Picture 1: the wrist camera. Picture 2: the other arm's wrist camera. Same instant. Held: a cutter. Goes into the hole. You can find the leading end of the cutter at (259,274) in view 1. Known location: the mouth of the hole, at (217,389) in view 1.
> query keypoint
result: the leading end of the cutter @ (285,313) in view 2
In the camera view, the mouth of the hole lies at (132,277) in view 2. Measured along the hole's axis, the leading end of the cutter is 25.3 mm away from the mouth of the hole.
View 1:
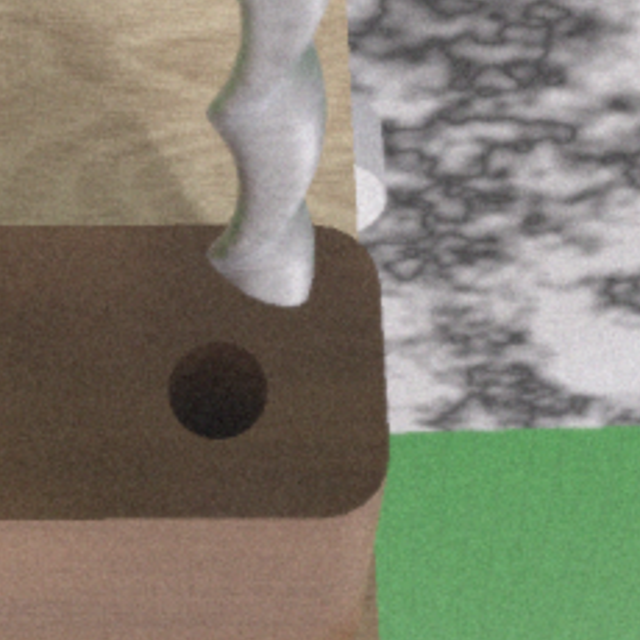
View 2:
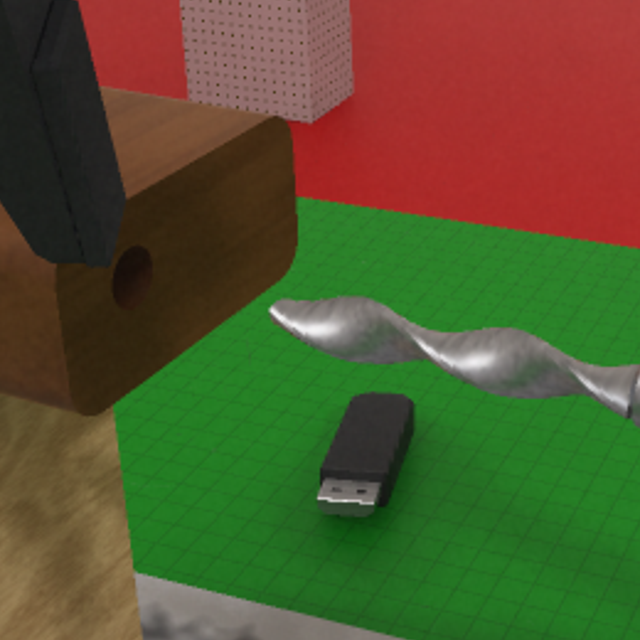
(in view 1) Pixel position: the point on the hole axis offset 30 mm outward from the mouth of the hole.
(217,224)
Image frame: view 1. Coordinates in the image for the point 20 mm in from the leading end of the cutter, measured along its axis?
(265,139)
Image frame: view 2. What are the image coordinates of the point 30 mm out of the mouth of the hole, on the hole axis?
(332,321)
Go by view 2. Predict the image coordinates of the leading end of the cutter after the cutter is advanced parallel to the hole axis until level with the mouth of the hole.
(116,276)
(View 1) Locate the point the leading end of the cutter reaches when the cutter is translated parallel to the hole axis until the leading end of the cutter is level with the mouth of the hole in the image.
(254,408)
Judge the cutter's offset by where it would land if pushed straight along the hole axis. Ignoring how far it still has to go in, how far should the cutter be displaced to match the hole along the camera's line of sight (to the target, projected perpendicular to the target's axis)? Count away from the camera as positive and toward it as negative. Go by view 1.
+1.6 mm
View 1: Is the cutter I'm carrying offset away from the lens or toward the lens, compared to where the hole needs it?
It's offset toward the lens.
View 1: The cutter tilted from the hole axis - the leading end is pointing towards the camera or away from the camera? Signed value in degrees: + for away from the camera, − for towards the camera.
0
